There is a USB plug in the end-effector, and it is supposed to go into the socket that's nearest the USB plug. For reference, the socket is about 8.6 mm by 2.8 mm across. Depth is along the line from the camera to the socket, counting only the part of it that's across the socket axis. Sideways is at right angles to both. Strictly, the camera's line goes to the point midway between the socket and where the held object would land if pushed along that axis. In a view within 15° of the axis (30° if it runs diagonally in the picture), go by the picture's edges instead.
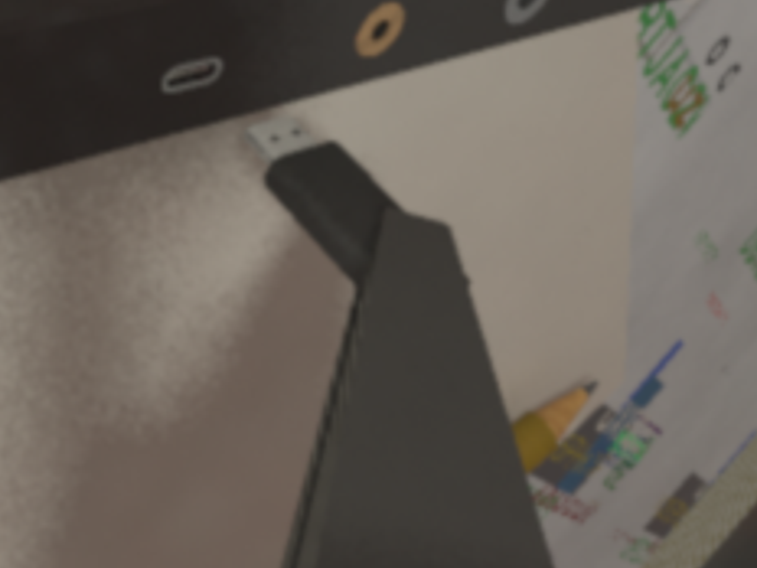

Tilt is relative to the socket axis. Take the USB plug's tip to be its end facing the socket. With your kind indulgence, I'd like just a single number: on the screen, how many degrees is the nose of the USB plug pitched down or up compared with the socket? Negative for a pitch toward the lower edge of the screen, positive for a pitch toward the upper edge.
+4°
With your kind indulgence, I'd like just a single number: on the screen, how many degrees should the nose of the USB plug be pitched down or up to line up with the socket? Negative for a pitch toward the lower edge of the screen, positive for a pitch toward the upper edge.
-4°
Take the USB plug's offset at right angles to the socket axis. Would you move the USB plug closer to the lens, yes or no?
Yes
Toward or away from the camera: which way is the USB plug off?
Away from the camera
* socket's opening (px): (192, 74)
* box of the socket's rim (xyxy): [166, 62, 217, 87]
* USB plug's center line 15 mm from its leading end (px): (339, 203)
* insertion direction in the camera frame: [-0.64, -0.55, 0.53]
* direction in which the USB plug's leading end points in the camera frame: [-0.61, -0.63, 0.48]
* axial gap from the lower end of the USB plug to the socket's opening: 13.0 mm
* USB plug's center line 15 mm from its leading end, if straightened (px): (342, 194)
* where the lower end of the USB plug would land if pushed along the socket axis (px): (206, 70)
